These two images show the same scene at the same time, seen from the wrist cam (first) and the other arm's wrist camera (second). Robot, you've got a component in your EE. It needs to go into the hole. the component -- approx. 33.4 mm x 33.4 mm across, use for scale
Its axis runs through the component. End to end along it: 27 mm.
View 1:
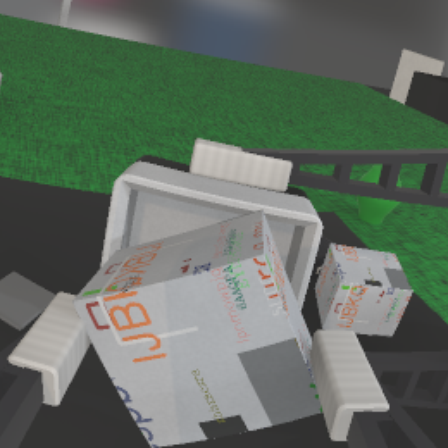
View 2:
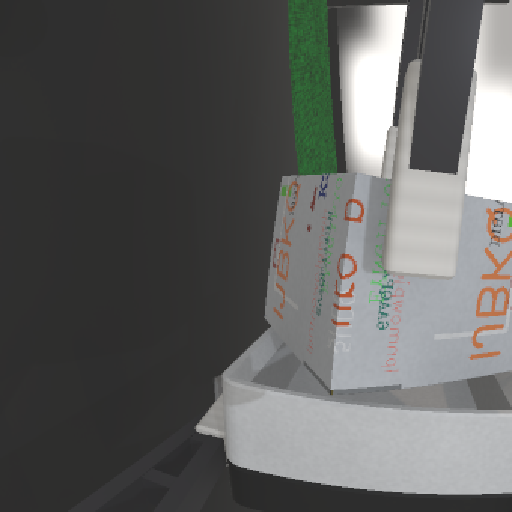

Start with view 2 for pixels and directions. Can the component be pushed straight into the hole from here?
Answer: No. Tilt the component's tail end 3 degrees to the near side, pivoting on its leading end. Turn it 31 degrees clockwise, as seen from its tail end. Shift the component 3.2 mm to the far side. Then push it straight in.
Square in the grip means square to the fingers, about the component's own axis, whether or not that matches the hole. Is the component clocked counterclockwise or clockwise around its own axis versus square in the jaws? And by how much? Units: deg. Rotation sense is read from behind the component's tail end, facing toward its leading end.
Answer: 27 degrees counterclockwise
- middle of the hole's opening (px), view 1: (200, 291)
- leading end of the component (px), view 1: (214, 299)
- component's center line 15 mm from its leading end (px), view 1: (207, 332)
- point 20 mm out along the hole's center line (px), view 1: (193, 338)
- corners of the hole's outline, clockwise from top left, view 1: (128, 191), (306, 229), (268, 372), (106, 339)
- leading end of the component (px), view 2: (382, 348)
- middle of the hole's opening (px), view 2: (386, 349)
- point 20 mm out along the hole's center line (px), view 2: (396, 242)
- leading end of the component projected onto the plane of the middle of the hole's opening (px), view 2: (382, 355)
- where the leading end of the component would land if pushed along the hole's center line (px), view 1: (214, 296)
